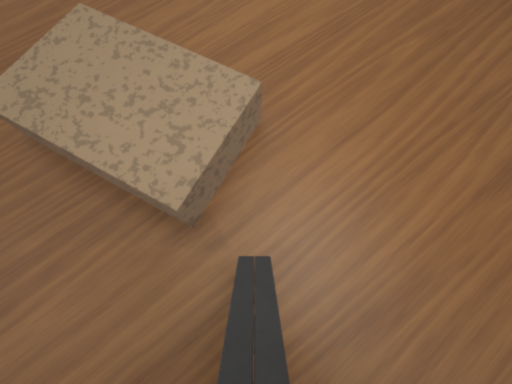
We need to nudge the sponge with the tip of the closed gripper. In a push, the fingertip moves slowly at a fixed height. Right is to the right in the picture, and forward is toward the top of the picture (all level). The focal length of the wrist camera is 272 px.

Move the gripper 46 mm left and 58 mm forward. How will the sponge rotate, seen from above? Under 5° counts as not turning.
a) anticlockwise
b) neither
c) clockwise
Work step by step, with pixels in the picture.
The push goes from (254, 268) to (152, 135).
In the picture, it goes mostly up.
The center of mass is at (134, 111).
The push's line passes through the center of mass.
Pushing up, through the center of mass, slides it with almost no turn.
Answer: b
